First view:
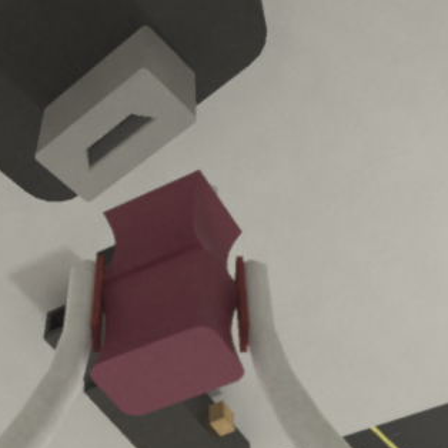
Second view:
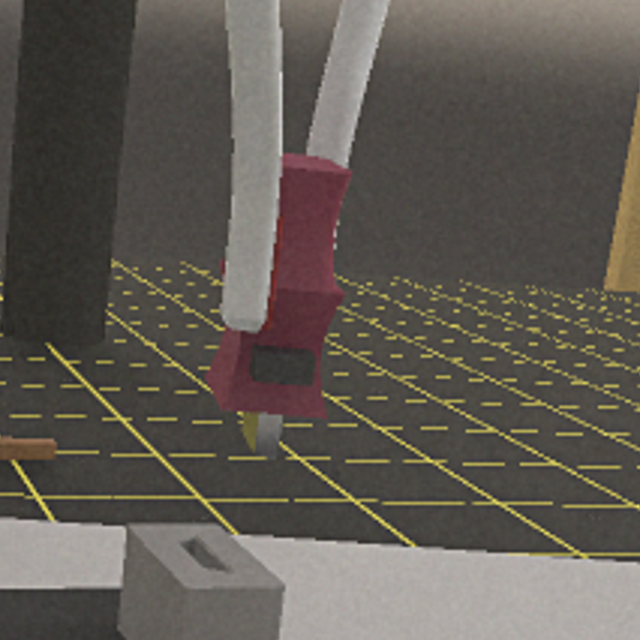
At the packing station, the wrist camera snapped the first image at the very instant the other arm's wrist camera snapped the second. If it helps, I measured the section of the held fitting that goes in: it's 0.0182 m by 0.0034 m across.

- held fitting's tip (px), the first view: (173, 196)
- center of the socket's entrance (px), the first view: (114, 138)
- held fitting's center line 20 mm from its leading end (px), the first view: (171, 262)
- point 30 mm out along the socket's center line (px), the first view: (107, 224)
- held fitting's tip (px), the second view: (257, 444)
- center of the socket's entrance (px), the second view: (202, 553)
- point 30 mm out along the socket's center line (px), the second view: (222, 376)
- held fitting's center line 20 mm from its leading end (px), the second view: (273, 328)
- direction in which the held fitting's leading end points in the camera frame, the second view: [-0.12, 0.94, 0.33]
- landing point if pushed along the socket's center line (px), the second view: (246, 539)
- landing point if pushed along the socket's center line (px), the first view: (173, 150)
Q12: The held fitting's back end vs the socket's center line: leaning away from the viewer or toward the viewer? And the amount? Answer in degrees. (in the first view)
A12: 2 degrees away
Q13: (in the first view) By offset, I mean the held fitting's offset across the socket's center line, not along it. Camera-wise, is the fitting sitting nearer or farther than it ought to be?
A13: farther
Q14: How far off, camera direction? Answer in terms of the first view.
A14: 2 mm too far from the camera.
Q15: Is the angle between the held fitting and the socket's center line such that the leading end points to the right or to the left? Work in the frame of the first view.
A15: right
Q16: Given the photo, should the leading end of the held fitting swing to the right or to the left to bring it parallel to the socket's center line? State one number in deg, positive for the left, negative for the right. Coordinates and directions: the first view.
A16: 2
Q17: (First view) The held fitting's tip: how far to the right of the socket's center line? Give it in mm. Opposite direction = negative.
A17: 13
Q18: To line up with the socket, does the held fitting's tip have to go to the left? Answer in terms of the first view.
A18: yes
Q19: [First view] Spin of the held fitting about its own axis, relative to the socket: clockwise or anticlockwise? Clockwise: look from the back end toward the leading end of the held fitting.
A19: clockwise
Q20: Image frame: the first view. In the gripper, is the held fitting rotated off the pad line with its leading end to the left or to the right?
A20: right
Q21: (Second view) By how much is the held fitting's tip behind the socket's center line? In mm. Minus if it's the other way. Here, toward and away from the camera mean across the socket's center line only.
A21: 11
